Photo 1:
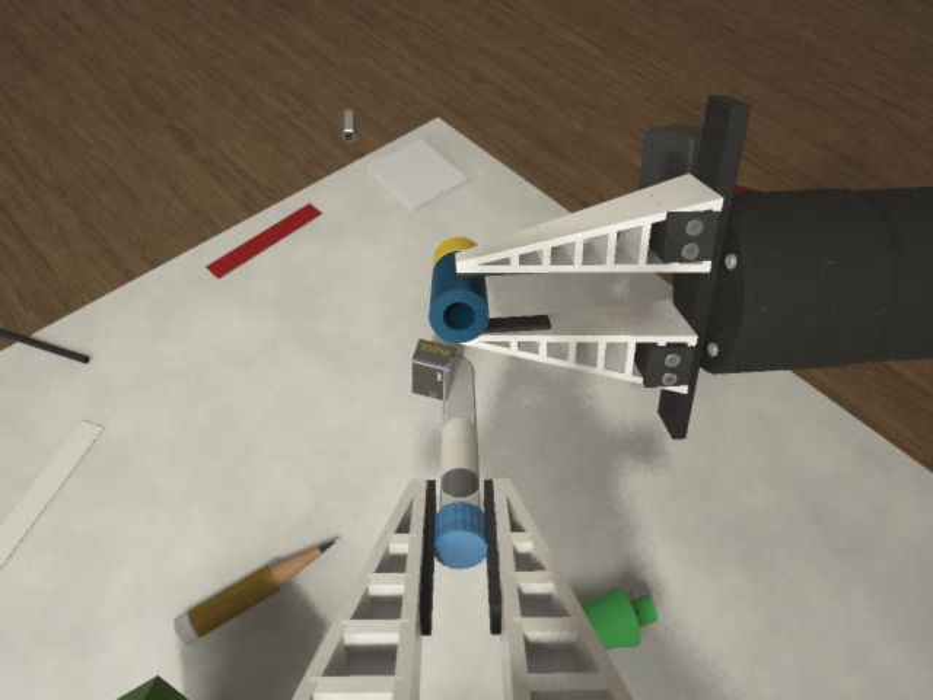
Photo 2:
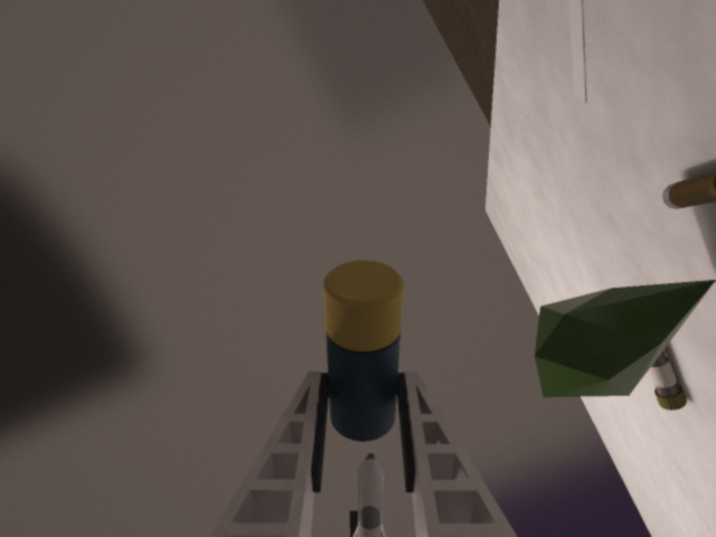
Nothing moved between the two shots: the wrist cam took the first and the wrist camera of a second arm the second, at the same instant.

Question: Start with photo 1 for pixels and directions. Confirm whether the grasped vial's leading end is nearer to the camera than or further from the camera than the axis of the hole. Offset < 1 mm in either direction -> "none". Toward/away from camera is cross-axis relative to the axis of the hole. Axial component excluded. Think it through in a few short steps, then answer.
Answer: Photo 1: tip at (458, 356), hole at (459, 317)
Photo 2: tip at (371, 455), hole at (362, 413)
Let g be the gap along the axis, d the offset away from photo 1's camera, and s the offset to the right in photo 1
s ≈ -0.2 mm
In photo 1 it looks 12.6 mm out along the axis: 0.46 g + 0.89 d = 12.6
In photo 2 it looks 13.7 mm out along the axis: 0.64 g - 0.03 d + 0.76 s = 13.7
Solving: g = 21.8 mm, d = 2.9 mm
=> Further
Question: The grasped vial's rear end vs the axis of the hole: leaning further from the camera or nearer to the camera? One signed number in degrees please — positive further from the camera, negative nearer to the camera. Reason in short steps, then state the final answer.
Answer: Tip at (458, 356)
50 mm back along its center line: (459, 462)
If it were straight, that would be at (459, 462)
The difference has a component of 0.0 px nearer to the camera
At about 3.12 px/mm, that's 0.0 / 3.12 = 0.0 mm
Its rear end leans asin(0.0 / 50) = 0° that way
=> 0
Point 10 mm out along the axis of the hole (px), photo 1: (459, 331)
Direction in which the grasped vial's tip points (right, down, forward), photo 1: [-0.01, -0.51, 0.86]
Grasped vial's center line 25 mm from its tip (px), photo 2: (370, 497)
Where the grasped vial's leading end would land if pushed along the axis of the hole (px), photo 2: (372, 413)
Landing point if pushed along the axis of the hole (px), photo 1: (458, 324)
